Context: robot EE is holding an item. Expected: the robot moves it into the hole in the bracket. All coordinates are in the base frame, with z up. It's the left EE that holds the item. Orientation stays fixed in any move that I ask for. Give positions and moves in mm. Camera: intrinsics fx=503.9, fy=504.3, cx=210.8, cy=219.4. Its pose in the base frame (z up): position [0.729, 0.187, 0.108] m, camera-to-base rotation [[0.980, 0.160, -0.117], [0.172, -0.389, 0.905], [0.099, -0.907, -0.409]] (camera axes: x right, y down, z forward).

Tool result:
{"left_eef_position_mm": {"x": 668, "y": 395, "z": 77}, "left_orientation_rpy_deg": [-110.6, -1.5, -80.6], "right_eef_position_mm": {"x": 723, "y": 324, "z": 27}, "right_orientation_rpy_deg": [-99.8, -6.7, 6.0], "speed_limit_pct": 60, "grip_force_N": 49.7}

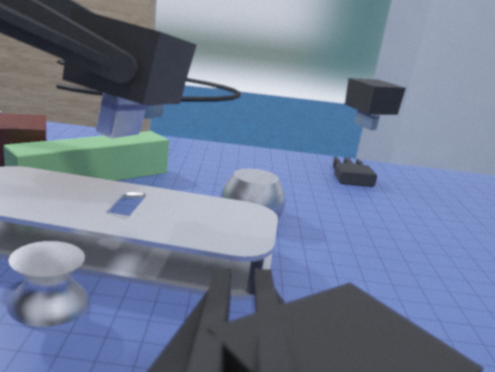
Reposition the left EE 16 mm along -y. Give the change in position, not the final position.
{"x": 0, "y": -16, "z": 0}
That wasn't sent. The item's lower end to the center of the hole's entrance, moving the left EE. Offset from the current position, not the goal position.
{"x": 7, "y": -5, "z": -29}
